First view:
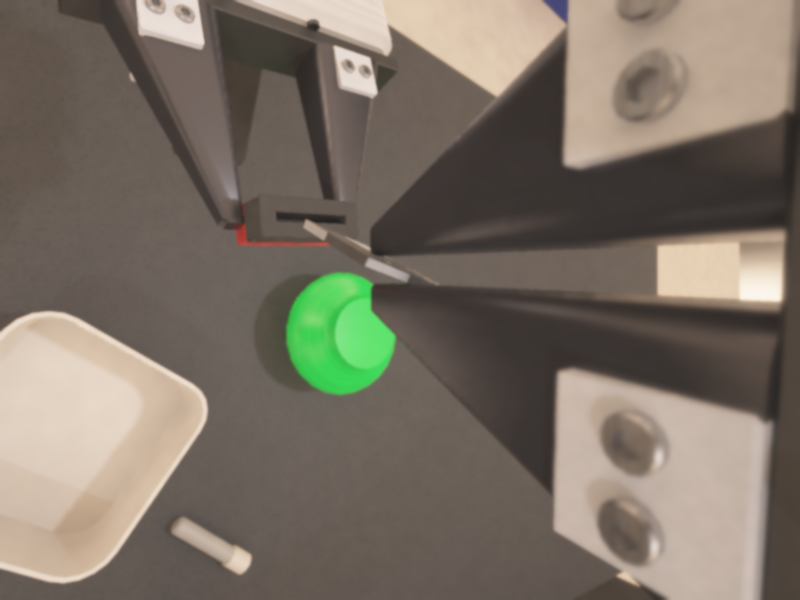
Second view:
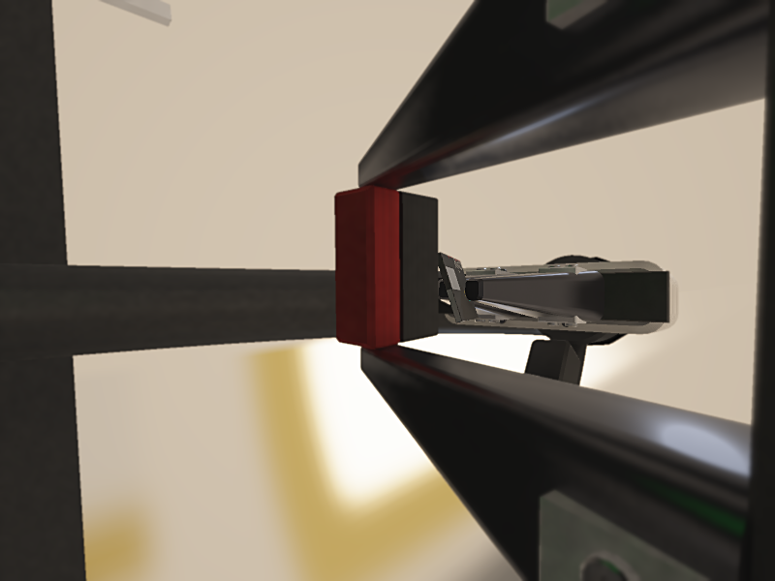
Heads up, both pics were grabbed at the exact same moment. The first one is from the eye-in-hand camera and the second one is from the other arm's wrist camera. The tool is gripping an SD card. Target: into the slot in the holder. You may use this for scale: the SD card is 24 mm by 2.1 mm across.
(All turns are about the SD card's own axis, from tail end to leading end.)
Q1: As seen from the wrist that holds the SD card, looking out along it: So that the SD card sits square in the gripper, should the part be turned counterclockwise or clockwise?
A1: counterclockwise
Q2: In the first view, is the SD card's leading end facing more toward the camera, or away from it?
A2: away
